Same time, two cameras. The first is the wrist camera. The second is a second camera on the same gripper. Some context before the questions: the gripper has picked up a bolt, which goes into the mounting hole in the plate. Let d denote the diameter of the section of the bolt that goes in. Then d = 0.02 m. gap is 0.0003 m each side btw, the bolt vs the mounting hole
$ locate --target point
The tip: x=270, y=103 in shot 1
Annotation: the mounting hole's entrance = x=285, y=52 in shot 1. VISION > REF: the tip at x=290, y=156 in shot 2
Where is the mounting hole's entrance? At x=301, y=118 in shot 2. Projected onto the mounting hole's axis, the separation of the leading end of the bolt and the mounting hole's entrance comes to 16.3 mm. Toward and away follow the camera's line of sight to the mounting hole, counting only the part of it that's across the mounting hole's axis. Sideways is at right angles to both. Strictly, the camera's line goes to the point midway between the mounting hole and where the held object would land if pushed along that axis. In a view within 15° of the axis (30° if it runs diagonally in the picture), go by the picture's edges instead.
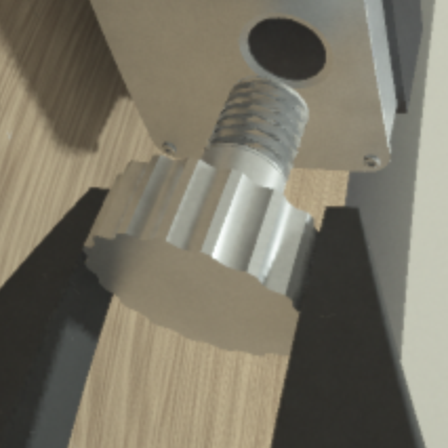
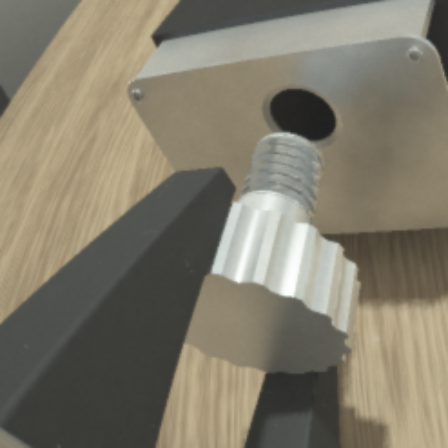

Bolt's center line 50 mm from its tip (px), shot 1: x=199, y=293
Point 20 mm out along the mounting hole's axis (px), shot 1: x=263, y=110
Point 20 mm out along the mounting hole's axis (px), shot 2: x=281, y=167
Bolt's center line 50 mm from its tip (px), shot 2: x=247, y=322
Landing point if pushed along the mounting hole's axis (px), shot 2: x=306, y=117
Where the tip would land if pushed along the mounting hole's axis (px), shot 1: x=287, y=57
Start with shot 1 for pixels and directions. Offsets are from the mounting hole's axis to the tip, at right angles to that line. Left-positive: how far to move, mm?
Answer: 0.9 mm
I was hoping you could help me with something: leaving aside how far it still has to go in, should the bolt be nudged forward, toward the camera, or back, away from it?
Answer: forward
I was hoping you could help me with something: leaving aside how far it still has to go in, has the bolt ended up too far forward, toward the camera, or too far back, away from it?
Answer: back
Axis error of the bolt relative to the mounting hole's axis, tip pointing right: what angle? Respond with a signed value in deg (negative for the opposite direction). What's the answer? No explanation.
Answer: 1
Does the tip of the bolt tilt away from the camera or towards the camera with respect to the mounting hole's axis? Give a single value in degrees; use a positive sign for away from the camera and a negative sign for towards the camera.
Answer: -4
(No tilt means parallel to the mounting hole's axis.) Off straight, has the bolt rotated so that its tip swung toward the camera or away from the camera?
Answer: Toward the camera
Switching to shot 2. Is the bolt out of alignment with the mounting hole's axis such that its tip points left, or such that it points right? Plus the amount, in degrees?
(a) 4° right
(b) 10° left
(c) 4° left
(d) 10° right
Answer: c
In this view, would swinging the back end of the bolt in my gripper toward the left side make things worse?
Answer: No
